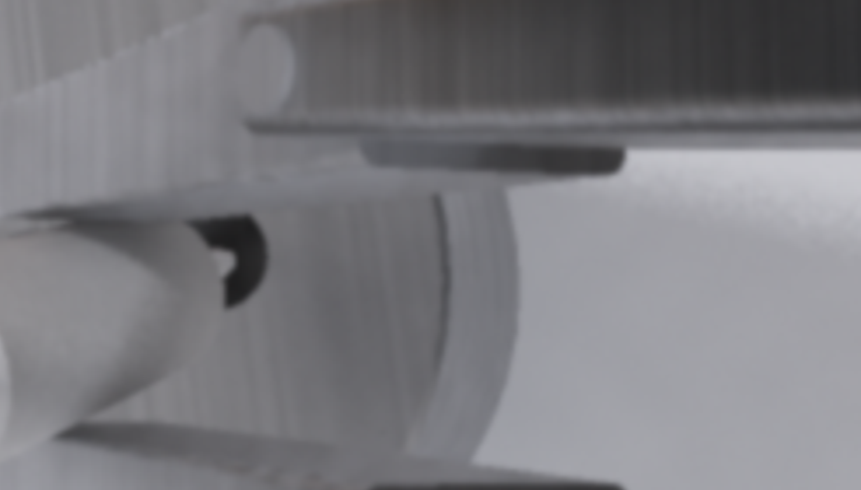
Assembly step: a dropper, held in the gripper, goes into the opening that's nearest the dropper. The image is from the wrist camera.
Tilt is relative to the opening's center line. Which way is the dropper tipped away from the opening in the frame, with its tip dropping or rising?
rising
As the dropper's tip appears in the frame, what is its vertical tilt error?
Tip tilted up
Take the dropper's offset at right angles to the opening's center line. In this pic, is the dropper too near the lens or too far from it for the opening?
Too near
